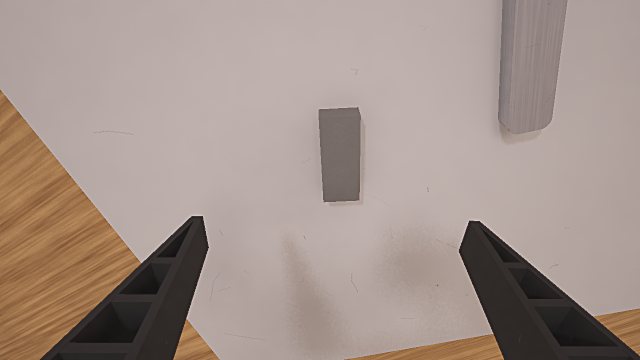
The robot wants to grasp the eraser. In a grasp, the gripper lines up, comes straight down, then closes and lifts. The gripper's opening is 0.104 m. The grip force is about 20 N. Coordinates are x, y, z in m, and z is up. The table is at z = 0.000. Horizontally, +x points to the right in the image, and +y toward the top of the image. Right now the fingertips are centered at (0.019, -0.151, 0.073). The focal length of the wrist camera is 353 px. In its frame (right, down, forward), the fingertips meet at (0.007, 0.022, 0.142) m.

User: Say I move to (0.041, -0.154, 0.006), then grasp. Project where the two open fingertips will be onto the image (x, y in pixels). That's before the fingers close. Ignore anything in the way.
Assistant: (276, 155) and (459, 159)

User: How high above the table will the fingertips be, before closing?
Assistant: 0.006 m

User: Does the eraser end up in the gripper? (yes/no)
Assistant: yes

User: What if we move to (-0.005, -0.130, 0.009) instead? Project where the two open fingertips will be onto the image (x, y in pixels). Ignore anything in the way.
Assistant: (183, 117) and (384, 122)

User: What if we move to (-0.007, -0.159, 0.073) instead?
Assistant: (145, 246) and (397, 250)

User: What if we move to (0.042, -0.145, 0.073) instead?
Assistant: (262, 220) and (524, 224)

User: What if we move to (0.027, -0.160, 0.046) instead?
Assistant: (240, 208) and (456, 212)

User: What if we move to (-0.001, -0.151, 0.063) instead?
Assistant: (163, 216) and (408, 220)

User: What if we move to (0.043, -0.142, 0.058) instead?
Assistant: (268, 191) and (511, 196)

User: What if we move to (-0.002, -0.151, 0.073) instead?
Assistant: (152, 232) and (411, 236)

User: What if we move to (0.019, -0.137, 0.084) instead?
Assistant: (190, 221) and (483, 226)
